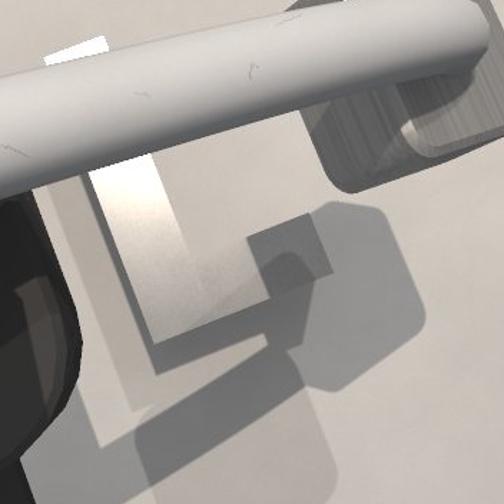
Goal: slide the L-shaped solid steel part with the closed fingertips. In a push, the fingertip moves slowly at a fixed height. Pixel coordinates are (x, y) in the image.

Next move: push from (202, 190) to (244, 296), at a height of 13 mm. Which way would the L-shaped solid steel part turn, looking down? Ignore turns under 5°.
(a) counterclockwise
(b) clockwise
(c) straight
b
